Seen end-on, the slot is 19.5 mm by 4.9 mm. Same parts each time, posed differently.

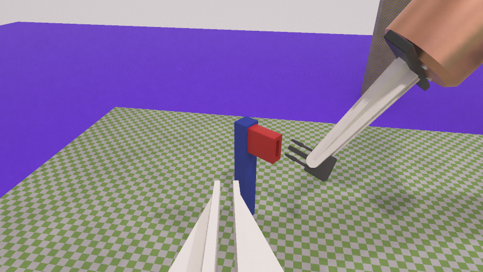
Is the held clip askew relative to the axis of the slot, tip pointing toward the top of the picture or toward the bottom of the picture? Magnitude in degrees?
up, 6°

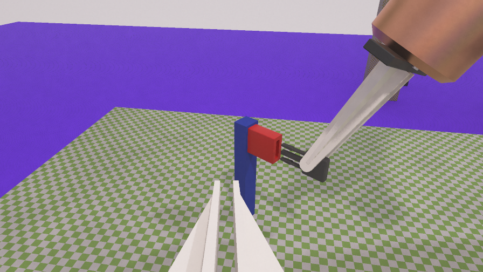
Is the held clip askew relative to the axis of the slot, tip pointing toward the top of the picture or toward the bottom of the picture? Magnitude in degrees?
0°

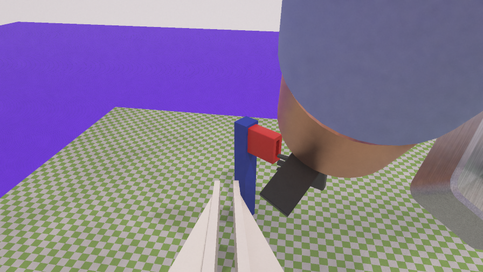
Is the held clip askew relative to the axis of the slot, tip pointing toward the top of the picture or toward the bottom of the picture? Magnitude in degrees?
down, 5°

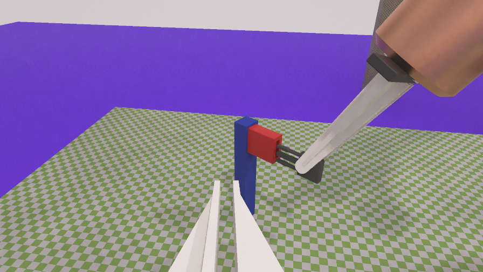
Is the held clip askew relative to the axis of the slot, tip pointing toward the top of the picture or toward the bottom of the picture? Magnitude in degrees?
0°

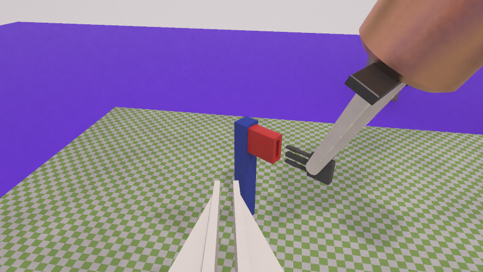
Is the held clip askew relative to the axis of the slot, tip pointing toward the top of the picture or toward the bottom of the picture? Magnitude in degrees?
0°

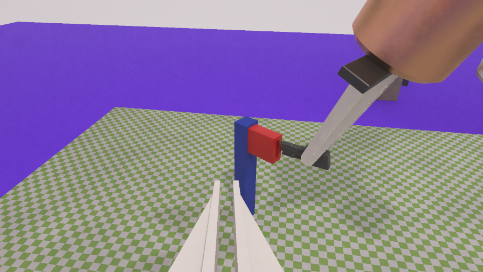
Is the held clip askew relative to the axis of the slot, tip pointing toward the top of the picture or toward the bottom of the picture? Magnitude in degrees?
down, 7°

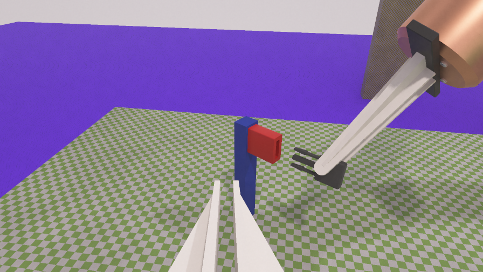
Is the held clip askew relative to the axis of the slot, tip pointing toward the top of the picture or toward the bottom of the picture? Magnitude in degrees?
down, 1°

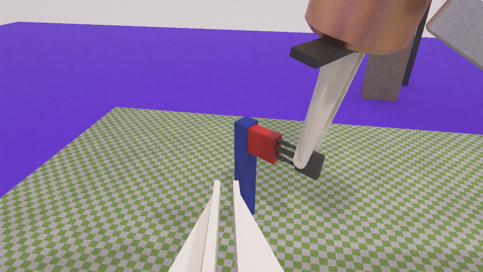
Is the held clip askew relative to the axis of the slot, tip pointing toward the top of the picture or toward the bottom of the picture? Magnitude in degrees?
up, 1°
